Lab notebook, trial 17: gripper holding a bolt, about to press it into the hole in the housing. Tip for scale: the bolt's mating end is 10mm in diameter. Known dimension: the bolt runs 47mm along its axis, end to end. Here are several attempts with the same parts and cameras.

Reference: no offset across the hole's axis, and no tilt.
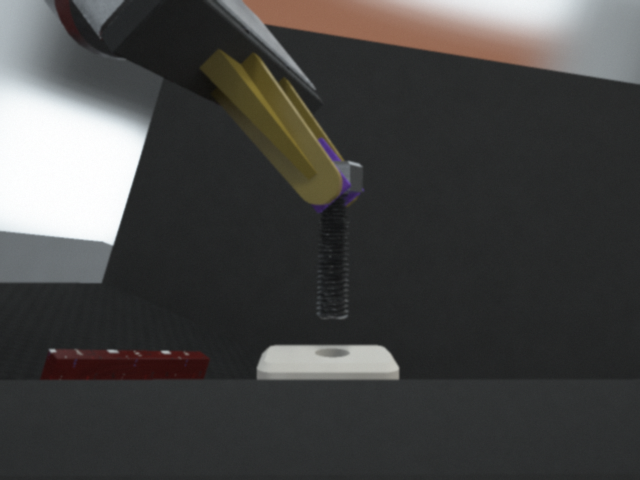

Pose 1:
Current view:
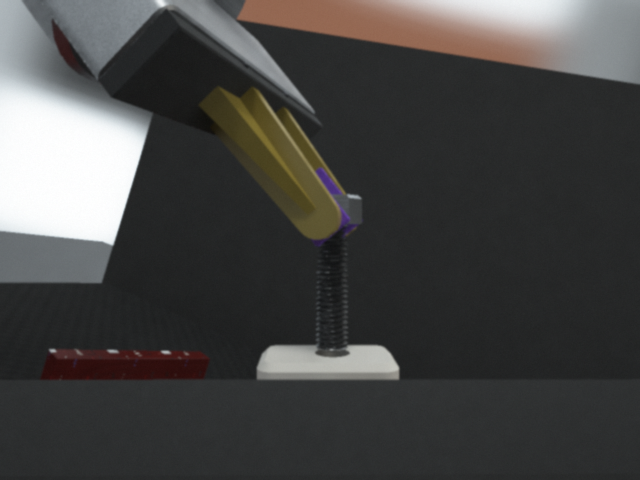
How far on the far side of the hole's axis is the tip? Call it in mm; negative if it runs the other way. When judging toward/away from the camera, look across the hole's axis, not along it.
-0.3

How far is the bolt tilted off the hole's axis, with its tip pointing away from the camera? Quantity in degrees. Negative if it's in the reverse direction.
0

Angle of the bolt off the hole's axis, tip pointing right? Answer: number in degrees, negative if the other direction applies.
0
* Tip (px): [331, 348]
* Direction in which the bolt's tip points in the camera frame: [0.00, 1.00, 0.03]

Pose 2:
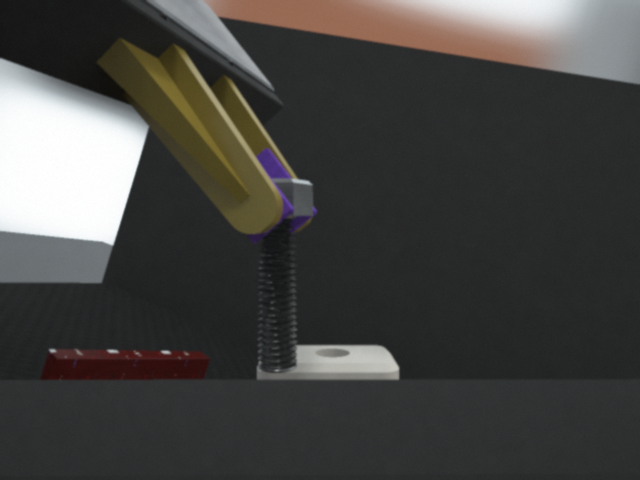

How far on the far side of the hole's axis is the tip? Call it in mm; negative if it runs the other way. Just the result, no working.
-28.3

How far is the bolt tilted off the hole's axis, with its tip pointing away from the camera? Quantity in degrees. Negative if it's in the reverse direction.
0

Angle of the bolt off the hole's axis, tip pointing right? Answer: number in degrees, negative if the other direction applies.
0
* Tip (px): [277, 367]
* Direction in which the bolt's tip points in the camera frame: [0.00, 1.00, 0.03]

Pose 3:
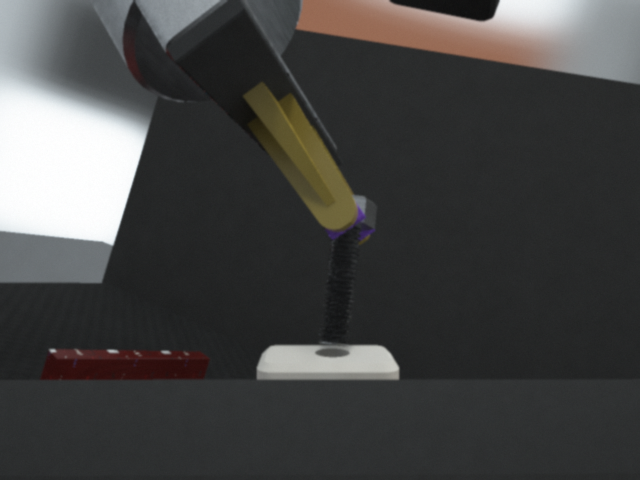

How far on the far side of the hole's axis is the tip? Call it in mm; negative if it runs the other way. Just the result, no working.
2.2

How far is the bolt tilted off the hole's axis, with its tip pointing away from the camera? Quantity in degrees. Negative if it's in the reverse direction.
-12

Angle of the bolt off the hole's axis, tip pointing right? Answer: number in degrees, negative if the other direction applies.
-6
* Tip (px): [333, 344]
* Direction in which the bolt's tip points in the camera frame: [-0.12, 0.98, -0.17]

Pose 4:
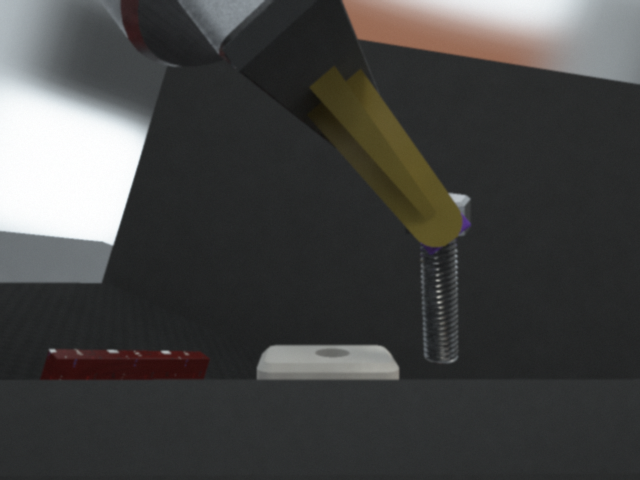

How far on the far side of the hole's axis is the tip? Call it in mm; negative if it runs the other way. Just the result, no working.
-4.5

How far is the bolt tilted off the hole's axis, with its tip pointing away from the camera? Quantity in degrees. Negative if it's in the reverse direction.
15

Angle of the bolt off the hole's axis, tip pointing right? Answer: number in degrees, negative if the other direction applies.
3
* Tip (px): [441, 356]
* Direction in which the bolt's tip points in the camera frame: [0.09, 0.96, 0.27]

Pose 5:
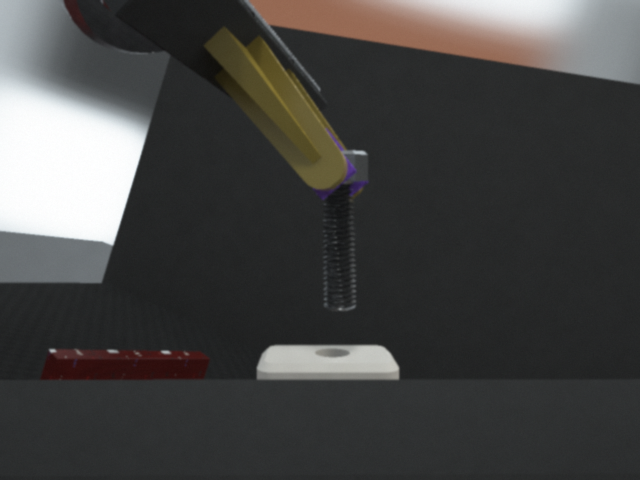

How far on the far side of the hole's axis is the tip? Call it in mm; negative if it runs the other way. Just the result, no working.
-0.6

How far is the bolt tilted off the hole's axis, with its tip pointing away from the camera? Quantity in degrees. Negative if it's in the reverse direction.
6

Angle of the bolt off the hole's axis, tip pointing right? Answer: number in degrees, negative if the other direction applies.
1
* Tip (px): [340, 306]
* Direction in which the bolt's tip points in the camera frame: [0.02, 0.99, 0.13]

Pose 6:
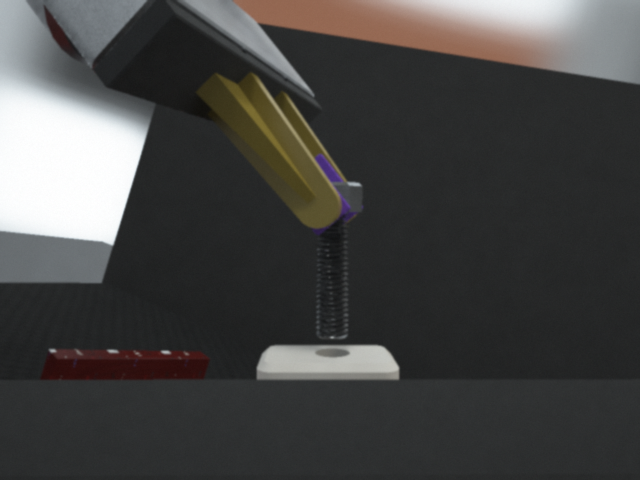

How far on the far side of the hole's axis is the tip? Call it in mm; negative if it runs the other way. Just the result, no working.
0.2

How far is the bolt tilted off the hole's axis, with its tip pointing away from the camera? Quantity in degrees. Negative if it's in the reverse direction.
3

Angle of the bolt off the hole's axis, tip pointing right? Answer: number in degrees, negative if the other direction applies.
0
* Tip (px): [332, 335]
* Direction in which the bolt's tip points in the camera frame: [0.00, 1.00, 0.07]

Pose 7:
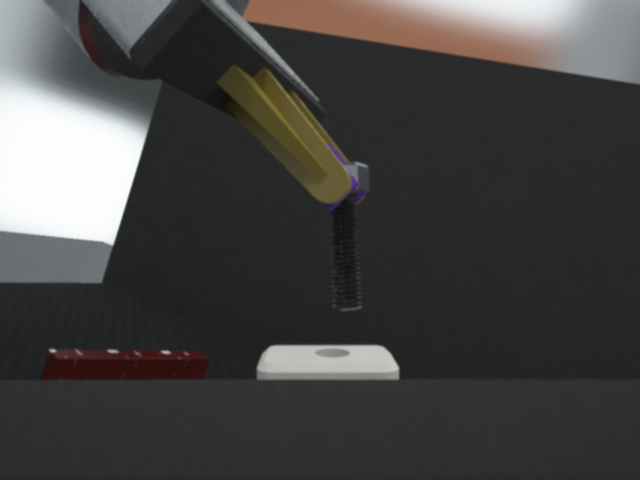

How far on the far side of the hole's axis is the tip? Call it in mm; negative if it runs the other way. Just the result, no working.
10.5

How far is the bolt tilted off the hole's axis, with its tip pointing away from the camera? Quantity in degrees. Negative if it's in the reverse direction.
-2

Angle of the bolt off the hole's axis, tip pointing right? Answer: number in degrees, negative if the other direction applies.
3
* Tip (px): [347, 308]
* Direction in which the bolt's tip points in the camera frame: [0.04, 1.00, -0.01]
